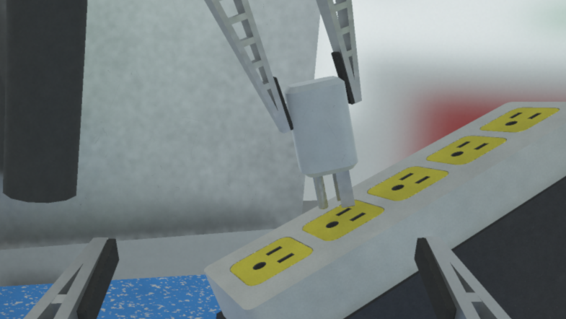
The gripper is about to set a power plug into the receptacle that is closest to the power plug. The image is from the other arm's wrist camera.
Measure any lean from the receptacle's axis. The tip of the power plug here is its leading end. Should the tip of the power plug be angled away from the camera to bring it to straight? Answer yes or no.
yes
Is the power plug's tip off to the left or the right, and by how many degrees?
The left, 8°
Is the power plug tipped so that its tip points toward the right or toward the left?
Its tip points toward the left.
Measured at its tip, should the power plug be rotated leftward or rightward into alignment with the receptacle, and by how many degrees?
Rightward, 8°
